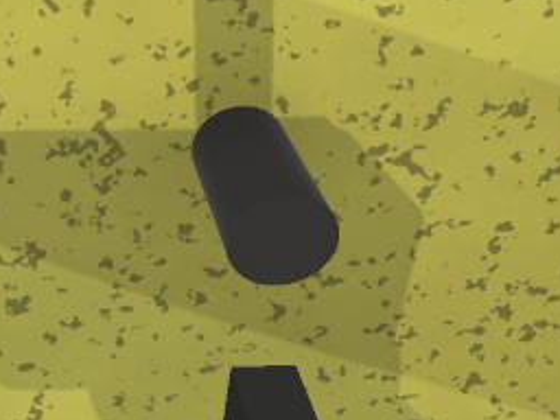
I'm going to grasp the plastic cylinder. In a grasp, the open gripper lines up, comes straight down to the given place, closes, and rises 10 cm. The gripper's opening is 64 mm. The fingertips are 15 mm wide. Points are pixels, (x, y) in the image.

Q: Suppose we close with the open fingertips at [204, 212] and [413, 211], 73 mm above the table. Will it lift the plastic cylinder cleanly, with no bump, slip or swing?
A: No
